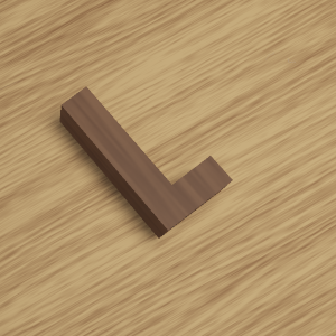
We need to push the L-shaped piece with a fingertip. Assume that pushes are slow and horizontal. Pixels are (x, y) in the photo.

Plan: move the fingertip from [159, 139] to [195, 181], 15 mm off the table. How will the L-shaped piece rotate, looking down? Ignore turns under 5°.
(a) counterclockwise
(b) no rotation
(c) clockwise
c
